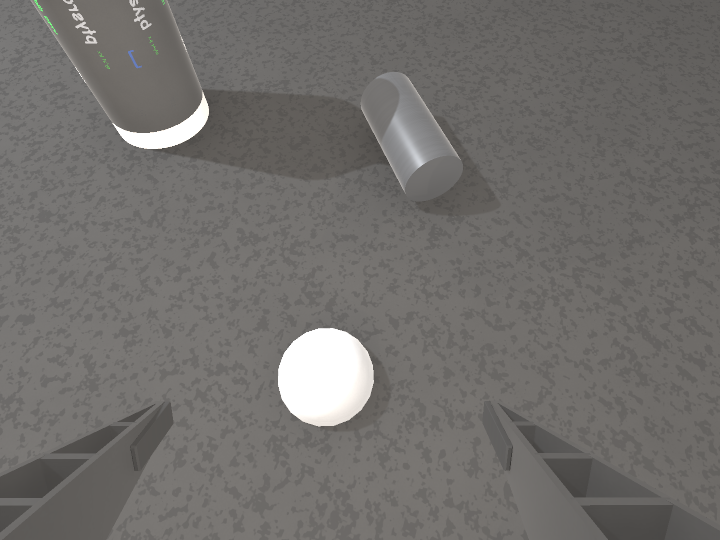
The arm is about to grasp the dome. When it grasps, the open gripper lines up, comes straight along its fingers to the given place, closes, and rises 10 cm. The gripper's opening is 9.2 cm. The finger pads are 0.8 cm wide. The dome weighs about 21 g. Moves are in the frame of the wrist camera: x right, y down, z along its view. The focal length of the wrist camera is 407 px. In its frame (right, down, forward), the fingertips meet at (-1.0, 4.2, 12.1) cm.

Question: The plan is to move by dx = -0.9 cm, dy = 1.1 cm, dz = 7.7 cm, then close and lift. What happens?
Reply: It slips out of the fingers as they lift.

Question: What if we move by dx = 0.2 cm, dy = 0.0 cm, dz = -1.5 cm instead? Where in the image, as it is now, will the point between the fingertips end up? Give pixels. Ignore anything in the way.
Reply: (329, 431)

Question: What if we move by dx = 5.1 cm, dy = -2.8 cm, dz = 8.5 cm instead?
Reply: (441, 298)
